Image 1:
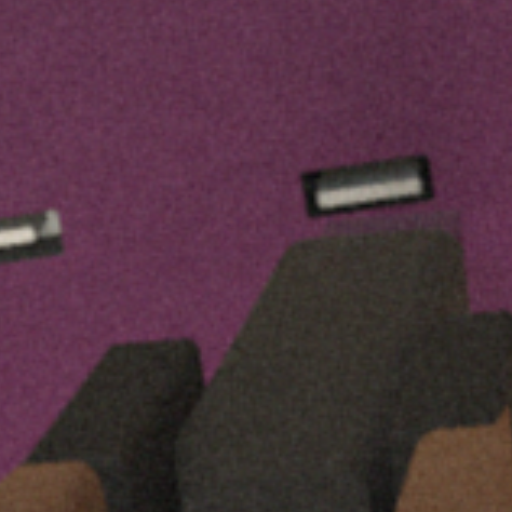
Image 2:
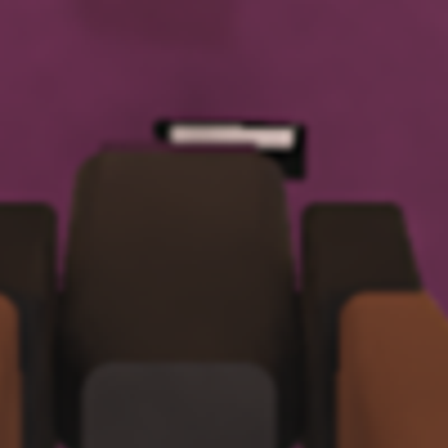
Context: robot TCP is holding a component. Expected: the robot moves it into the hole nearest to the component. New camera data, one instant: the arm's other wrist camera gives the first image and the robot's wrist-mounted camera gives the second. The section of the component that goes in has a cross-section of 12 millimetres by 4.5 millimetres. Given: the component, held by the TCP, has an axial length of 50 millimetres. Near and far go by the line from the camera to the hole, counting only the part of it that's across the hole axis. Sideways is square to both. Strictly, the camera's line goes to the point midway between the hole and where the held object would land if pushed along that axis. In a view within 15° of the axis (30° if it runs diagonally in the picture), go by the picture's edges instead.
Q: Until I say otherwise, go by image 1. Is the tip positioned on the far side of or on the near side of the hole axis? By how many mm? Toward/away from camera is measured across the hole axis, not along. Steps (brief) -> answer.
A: Image 1: tip at (397, 237), hole at (368, 186)
Image 2: tip at (179, 168), hole at (229, 150)
Let g be the gap along the axis, d the offset away from image 1's camera, and s the offset to the right in image 1
s ≈ 2.7 mm
In image 1 it looks 4.5 mm out along the axis: 0.3 g + 0.95 d - 0.03 s = 4.5
In image 2 it looks 2.8 mm out along the axis: 0.31 g - 0.92 d + 0.25 s = 2.8
Solving: g = 10.9 mm, d = 1.4 mm
Answer: 1.4 mm to the far side

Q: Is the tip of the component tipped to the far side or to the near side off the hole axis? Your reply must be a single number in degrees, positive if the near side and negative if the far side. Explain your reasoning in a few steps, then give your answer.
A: Tip at (397, 237)
30 mm back along its center line: (339, 384)
If it were straight, that would be at (400, 376)
The difference has a component of 8.3 px to the far side
At about 13.04 px/mm, that's 8.3 / 13.04 = 0.6 mm
Its rear end leans asin(0.6 / 30) = 1° that way, so its tip points to the near side
Answer: 1

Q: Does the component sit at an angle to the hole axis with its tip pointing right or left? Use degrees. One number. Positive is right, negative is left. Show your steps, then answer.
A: Tip at (397, 237)
30 mm back along its center line: (339, 384)
If it were straight, that would be at (400, 376)
The difference has a component of 61.4 px left
At about 14.19 px/mm, that's 61.4 / 14.19 = 4.3 mm
Its rear end leans asin(4.3 / 30) = 8° that way, so its tip points right
Answer: 8

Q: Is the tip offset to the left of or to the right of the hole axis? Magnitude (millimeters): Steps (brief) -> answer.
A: Tip at (397, 237), hole at (368, 186)
Gap along the axis ≈ 11.0 mm
Pushed straight in, it lands at (396, 199)
Its miss has a component of 28.3 px right
Scale that way ≈ 10.56 px/mm
Offset = 28.3 / 10.56 = 2.7 mm
Answer: 2.7 mm right
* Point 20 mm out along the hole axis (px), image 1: (365, 258)
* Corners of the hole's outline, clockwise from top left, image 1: (299, 172), (428, 152), (435, 200), (307, 219)
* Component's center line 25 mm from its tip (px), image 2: (179, 277)
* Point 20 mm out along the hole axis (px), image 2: (194, 228)
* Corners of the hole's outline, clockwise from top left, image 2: (153, 119), (306, 122), (307, 181), (154, 177)
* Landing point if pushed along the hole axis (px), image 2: (199, 128)
